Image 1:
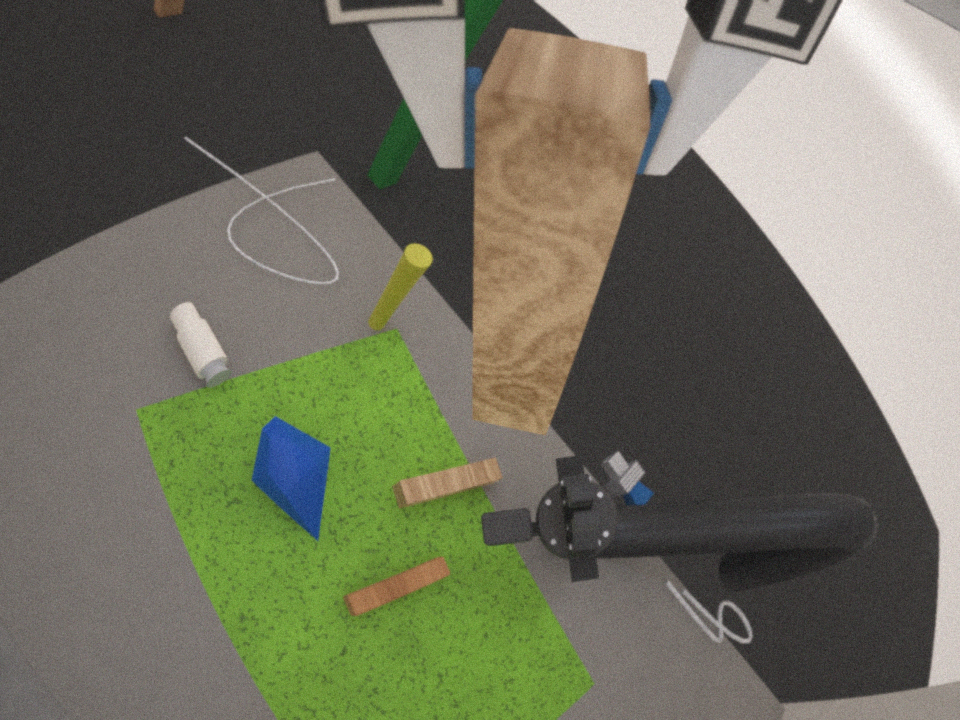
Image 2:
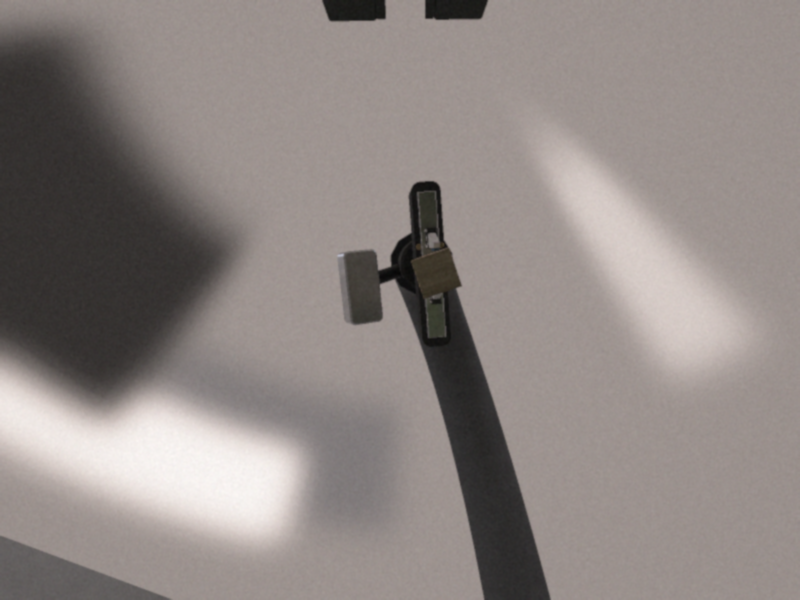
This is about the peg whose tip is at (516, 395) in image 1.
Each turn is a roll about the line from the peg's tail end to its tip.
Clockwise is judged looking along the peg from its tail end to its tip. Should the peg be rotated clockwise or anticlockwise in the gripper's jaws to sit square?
anticlockwise
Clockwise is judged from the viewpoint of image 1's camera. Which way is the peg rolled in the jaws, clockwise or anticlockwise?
clockwise
